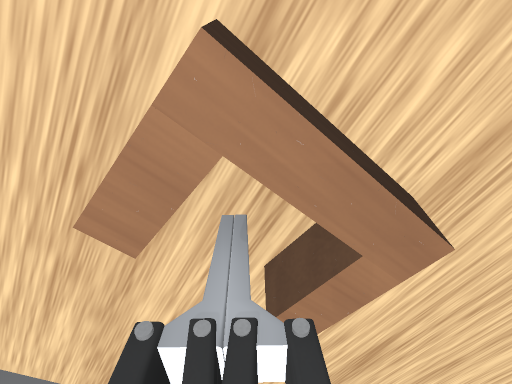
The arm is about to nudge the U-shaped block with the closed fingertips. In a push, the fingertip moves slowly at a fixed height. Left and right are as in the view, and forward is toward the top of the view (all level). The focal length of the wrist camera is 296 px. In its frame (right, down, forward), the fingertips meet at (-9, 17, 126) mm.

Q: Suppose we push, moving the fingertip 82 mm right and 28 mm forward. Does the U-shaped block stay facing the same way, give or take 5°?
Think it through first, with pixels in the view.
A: The push goes from (235, 232) to (451, 174).
In the view, it goes mostly right.
The center of mass is at (281, 197). Projected to the push's height, it's at (280, 189).
The push's line passes below the center of mass.
Pushing right, below the center of mass, turns it counterclockwise.
Answer: No.

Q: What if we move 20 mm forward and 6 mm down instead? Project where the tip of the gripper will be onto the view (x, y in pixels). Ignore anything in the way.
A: (234, 186)

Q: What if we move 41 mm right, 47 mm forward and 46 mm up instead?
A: (413, 205)
